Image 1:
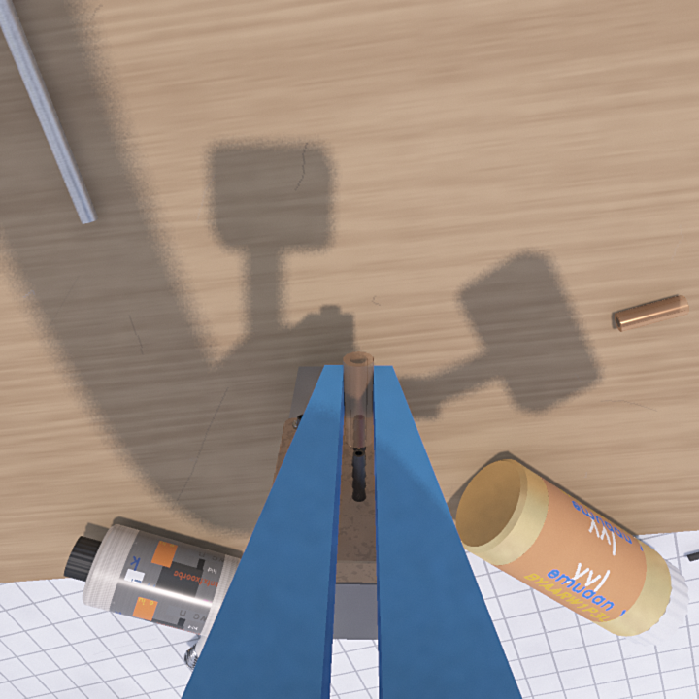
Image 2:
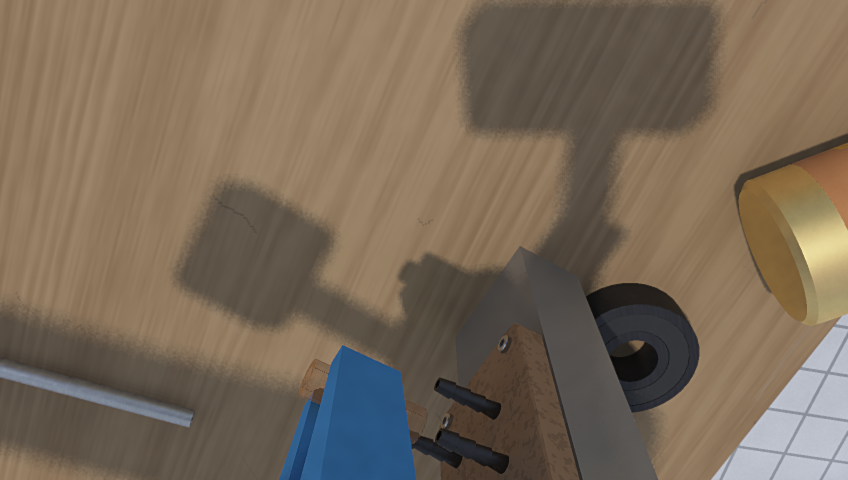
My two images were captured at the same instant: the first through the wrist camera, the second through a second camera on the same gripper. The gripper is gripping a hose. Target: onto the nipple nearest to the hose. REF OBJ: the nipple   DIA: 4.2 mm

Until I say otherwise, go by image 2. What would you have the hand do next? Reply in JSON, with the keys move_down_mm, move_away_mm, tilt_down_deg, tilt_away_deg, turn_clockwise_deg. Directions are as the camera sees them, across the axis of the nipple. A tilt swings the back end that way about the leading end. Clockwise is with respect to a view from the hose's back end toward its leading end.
{"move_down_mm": 0.0, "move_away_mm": 0.0, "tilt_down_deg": 0, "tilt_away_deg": 0, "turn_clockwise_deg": 0}
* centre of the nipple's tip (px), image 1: [358, 453]
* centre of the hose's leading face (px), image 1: [358, 439]
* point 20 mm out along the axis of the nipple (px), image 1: [358, 393]
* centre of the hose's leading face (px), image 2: [418, 426]
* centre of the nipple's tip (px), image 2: [438, 435]
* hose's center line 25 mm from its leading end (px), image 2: [310, 378]
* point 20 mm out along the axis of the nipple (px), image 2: [354, 397]
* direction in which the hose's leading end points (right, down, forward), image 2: [0.87, 0.45, 0.22]
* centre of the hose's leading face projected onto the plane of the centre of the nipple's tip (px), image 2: [438, 435]
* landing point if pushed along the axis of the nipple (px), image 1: [358, 453]
